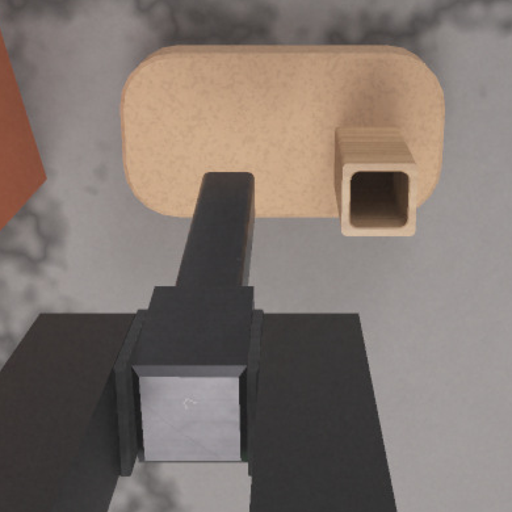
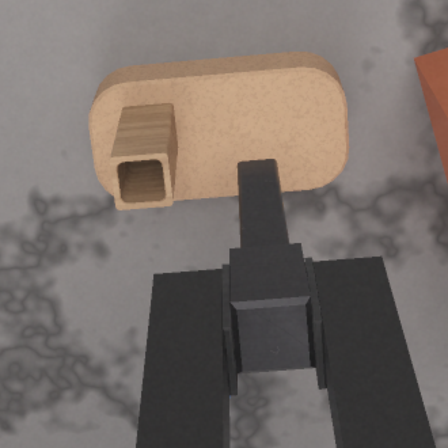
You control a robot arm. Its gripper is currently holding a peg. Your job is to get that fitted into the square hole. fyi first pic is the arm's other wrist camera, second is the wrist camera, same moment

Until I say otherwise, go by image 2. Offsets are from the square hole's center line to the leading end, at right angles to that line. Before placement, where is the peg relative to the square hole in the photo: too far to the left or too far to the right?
It's too far to the right.
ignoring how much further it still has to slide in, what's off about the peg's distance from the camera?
it's too close
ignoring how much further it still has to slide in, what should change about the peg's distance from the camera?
make it farther
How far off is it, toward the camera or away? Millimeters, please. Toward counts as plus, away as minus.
+2.8 mm
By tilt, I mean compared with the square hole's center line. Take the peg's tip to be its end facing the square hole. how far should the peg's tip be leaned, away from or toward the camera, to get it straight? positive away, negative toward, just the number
-4°
